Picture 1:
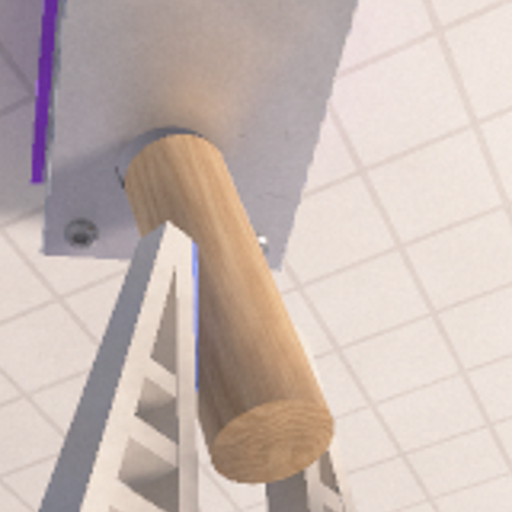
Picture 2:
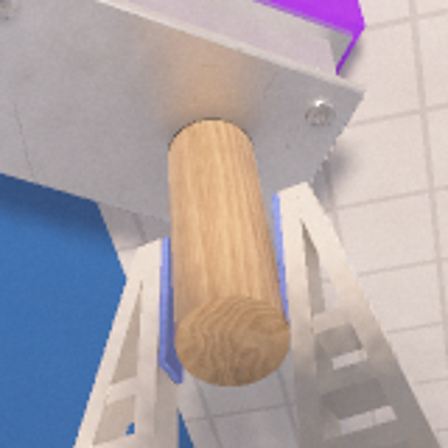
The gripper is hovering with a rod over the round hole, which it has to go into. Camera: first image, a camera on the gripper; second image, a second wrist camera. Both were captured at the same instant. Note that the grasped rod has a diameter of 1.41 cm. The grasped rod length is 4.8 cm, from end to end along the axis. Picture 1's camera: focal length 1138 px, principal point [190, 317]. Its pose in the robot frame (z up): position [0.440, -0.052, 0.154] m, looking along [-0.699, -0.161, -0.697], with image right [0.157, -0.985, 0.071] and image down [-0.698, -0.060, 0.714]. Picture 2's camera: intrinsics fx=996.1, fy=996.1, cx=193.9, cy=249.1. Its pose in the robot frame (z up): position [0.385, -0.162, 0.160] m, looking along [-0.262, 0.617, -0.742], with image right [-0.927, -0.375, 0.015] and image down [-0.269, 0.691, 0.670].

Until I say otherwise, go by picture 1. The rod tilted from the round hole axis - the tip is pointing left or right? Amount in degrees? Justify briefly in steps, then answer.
Tip at [174, 177]
30 mm back along its center line: [230, 328]
If it were straight, that would be at [190, 335]
The difference has a component of 41.1 px right
At about 8.39 px/mm, that's 41.1 / 8.39 = 4.9 mm
Its back end leans asin(4.9 / 30) = 9° that way, so its tip points left
Answer: left, 9°
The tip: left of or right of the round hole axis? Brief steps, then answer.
Tip at [174, 177], round hole at [168, 168]
Gap along the axis ≈ 2.2 mm
Pushed straight in, it lands at [173, 167]
Its miss has a component of 5.4 px right
Scale that way ≈ 7.2 px/mm
Offset = 5.4 / 7.2 = 0.8 mm
Answer: right
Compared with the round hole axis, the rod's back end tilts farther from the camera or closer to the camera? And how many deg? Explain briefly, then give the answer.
If it were straight, the rod would be seen about 39° from end-on
It's seen about 40° from end-on
Its back end leans 40 - 39 = 1° farther from the camera, so its tip points closer to the camera
Answer: farther, 1°
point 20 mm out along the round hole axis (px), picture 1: [177, 267]
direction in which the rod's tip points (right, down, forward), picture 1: [-0.23, -0.69, 0.69]
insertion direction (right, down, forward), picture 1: [-0.07, -0.71, 0.70]
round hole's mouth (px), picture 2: [211, 155]
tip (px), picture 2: [211, 159]
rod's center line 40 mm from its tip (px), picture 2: [228, 304]
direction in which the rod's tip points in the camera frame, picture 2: [-0.04, -0.54, 0.84]
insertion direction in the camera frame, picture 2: [-0.01, -0.67, 0.74]
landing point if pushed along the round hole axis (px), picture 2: [210, 151]
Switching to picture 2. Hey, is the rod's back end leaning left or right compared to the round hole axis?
right
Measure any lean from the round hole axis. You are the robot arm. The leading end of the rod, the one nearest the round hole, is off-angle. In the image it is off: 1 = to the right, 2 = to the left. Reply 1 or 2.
2
